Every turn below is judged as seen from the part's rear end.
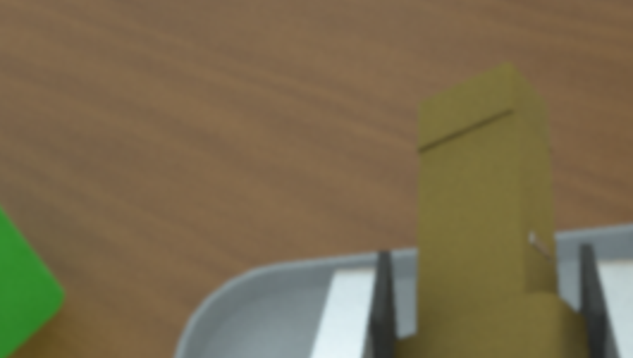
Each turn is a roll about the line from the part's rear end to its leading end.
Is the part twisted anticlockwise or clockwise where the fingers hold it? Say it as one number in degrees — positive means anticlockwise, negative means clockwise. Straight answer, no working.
30.9

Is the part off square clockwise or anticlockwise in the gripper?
Anticlockwise
